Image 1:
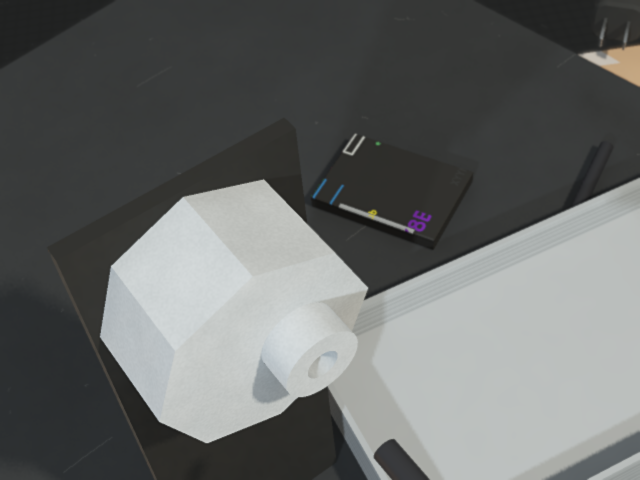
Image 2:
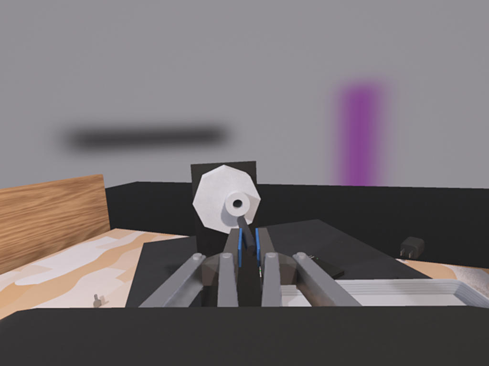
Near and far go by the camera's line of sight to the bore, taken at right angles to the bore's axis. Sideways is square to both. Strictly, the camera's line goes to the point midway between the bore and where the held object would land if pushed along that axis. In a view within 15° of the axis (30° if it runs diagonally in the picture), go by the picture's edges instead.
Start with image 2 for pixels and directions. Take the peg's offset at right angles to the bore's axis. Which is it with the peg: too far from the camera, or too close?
Too far from the camera, 6.8 mm.
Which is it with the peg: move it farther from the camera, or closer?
Move it closer to the camera, 6.8 mm.
